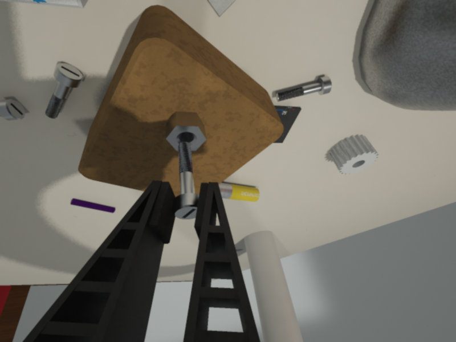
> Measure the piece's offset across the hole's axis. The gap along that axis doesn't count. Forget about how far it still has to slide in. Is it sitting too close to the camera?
Yes
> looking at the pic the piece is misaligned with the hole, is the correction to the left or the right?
to the right
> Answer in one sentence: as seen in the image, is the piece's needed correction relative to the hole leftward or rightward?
Its needed correction is rightward.
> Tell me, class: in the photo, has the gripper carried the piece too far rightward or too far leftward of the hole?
It has carried it too far leftward.
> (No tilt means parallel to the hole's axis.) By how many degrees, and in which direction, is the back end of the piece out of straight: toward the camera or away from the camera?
2°, toward the camera
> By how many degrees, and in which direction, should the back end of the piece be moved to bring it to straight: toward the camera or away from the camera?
2°, away from the camera
